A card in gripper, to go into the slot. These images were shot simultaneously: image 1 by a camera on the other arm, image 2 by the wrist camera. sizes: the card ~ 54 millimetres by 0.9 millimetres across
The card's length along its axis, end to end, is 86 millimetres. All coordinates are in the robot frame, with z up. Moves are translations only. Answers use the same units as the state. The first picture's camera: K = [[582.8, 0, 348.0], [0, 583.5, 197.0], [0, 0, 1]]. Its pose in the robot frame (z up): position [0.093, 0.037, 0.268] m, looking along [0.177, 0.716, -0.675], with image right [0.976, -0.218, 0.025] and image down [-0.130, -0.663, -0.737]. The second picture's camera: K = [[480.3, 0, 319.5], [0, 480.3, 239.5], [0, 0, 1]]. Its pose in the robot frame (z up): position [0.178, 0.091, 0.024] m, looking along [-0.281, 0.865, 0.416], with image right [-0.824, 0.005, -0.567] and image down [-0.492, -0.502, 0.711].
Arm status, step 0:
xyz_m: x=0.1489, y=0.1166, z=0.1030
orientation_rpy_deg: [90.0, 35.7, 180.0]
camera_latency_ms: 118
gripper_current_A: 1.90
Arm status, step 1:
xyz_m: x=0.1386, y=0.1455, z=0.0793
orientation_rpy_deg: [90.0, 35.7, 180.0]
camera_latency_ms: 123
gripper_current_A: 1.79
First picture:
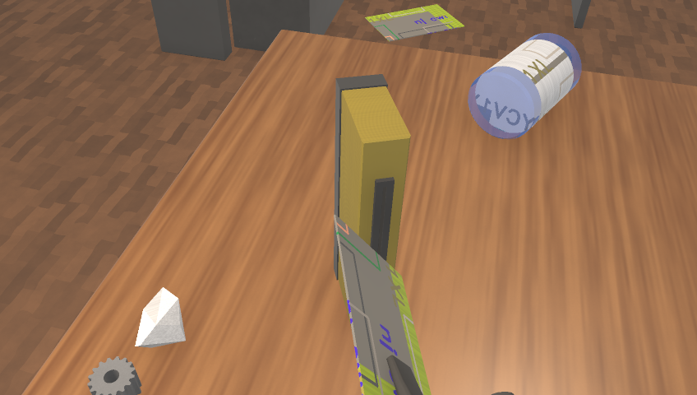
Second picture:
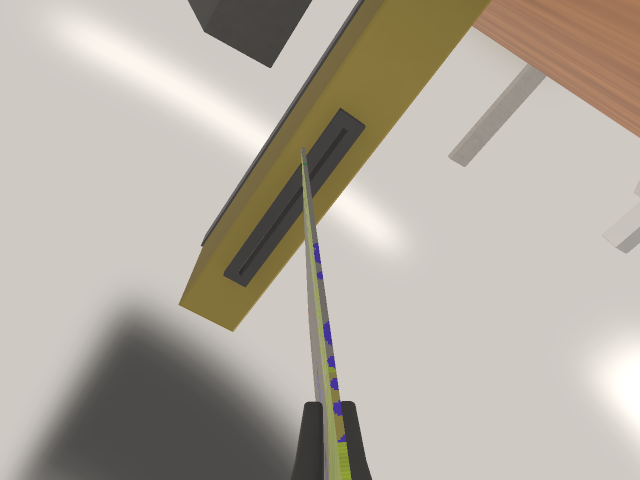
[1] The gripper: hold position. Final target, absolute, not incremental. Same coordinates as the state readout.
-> x=0.1386, y=0.1455, z=0.0793
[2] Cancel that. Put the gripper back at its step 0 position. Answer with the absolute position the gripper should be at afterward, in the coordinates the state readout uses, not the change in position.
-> x=0.1489, y=0.1166, z=0.1030
